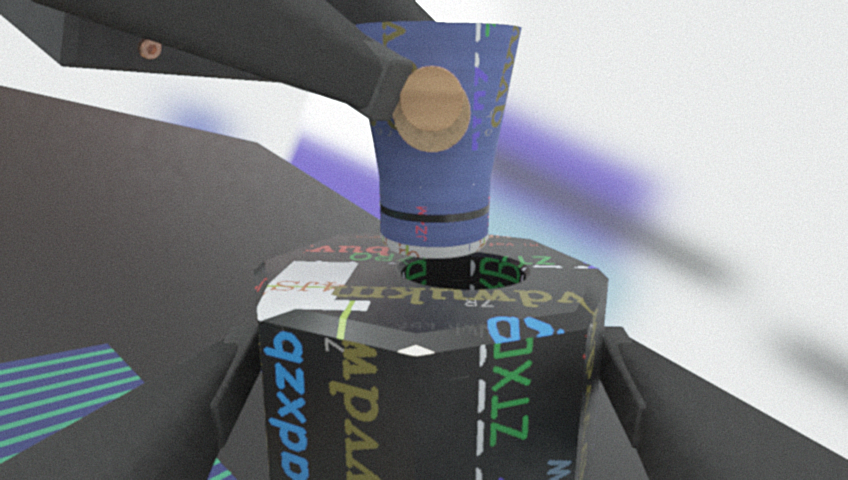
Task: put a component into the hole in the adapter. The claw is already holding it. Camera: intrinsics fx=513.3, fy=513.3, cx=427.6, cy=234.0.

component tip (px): (434, 240)
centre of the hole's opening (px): (463, 268)
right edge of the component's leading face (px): (485, 240)
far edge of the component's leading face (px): (435, 225)
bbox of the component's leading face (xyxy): [383, 225, 485, 258]
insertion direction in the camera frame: [-0.01, 0.97, 0.23]
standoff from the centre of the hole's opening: 0.0054 m
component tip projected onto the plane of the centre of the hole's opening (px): (434, 263)
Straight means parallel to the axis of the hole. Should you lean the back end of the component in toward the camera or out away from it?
away
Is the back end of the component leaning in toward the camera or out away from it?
toward
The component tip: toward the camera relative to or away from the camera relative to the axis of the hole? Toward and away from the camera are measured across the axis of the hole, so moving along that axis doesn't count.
away
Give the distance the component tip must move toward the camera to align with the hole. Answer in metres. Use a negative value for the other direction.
+0.0032
